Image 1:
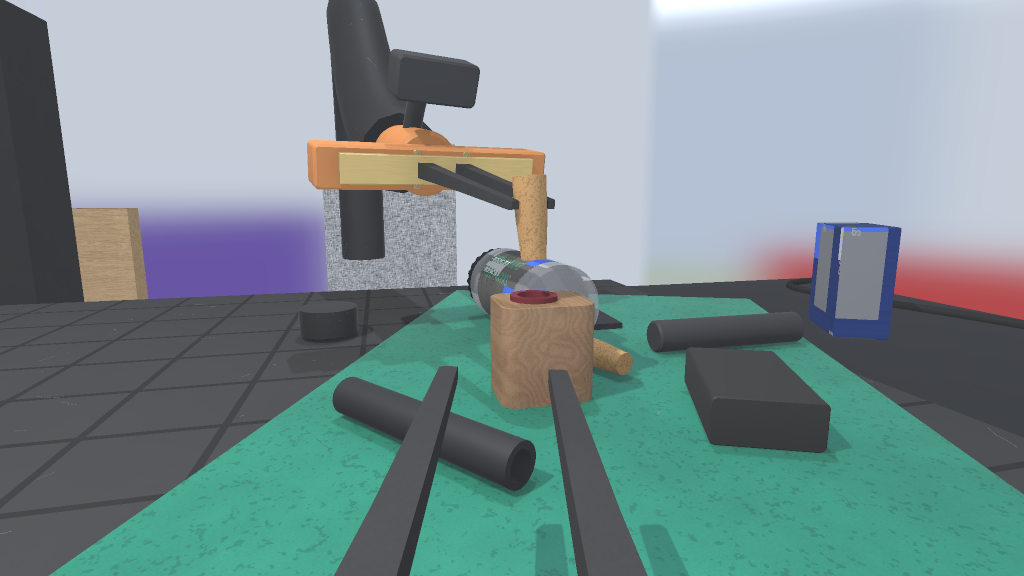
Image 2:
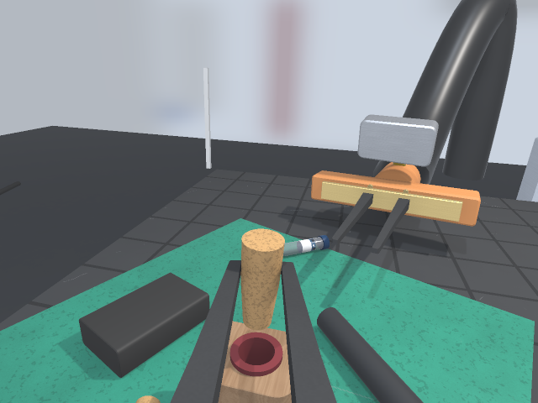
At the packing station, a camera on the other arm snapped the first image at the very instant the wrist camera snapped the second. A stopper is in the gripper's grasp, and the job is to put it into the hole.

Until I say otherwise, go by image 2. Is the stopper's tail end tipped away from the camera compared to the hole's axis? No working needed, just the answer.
no

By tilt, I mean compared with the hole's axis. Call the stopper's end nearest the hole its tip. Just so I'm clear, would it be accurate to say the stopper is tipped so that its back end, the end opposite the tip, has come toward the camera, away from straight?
Yes

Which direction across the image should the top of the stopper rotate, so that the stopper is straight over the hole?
Left

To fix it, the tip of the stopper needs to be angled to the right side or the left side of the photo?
It needs to be angled to the right side.

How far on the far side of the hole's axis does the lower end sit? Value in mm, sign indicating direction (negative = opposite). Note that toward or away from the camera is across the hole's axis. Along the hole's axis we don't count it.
0

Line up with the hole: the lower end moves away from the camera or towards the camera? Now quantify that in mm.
0 mm

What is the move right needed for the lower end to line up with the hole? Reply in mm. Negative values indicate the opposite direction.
0
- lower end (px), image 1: (533, 259)
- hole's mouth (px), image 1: (533, 294)
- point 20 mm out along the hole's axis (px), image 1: (534, 252)
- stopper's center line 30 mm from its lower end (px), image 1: (530, 195)
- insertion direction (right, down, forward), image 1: [0.00, 0.99, 0.16]
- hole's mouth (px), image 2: (256, 350)
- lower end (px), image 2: (257, 319)
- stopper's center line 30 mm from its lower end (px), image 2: (261, 259)
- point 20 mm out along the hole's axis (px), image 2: (257, 313)
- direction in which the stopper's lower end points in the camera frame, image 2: [-0.07, 0.91, 0.42]
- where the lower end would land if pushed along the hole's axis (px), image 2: (256, 351)
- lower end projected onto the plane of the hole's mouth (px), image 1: (533, 294)
